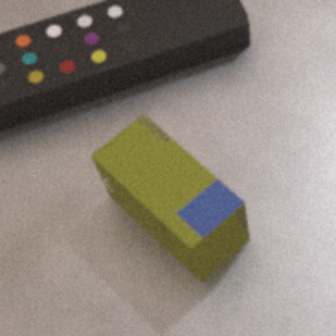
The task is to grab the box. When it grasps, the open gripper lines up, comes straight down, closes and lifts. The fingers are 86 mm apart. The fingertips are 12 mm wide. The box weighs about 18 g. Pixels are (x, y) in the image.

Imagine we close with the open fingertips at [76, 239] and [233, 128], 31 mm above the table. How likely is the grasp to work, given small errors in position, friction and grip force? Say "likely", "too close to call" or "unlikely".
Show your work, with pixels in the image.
Way in: clear.
The fingers overlap it by 4 mm from their tips.
Width at the pads: 31 mm
Once gripped, the pads press on it head-on.
Weight: about 18 g
Center of mass: [173, 199], 4 mm horizontally from the middle of where it's gripped
The pads can hold that.
Answer: likely
